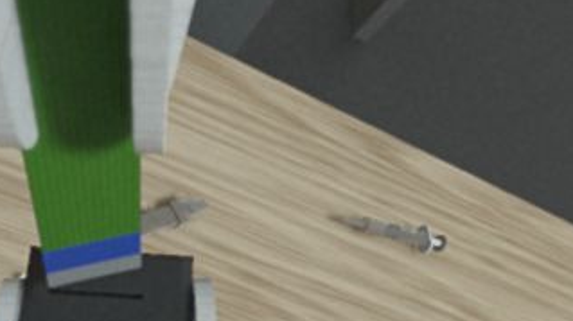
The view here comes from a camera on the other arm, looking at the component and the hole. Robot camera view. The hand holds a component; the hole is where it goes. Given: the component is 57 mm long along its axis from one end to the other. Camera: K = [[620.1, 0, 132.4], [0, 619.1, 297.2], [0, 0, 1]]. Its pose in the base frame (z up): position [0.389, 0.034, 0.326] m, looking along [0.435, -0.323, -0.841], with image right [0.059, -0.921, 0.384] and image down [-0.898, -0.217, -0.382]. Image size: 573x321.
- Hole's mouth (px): (94, 292)
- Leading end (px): (95, 276)
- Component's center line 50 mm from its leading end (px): (71, 25)
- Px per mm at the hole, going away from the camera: 4.7
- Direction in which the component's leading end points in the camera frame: [0.01, 0.57, 0.82]
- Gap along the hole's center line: 3.0 mm
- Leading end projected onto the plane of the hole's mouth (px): (96, 283)
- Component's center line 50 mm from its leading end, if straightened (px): (72, 68)
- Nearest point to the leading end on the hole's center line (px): (93, 285)
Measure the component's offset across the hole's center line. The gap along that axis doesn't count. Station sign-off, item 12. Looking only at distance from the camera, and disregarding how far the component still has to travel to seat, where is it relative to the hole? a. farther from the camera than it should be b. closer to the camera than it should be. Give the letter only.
a
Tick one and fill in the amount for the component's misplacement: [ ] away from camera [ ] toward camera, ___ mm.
Away from camera, 1.9 mm
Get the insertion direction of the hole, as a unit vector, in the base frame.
[0.00, -0.38, -0.92]
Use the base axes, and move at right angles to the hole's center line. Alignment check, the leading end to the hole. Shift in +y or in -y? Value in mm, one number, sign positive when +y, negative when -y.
0.1
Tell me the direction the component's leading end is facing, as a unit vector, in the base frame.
[-0.15, -0.40, -0.91]
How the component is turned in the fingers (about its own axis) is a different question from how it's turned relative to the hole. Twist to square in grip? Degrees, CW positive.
+19°
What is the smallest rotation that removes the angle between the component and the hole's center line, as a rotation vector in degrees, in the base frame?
[1, -8, 3]
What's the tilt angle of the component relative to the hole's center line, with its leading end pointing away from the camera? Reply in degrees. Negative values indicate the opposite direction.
-9
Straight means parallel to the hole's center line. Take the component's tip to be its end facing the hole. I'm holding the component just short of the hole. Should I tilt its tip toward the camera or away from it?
Away from the camera.
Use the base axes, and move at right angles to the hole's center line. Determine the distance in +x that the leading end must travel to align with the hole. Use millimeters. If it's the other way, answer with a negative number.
-2.0
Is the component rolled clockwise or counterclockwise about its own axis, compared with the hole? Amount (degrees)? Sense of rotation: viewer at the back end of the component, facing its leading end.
Counterclockwise, 19°
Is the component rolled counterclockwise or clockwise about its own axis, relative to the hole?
Counterclockwise
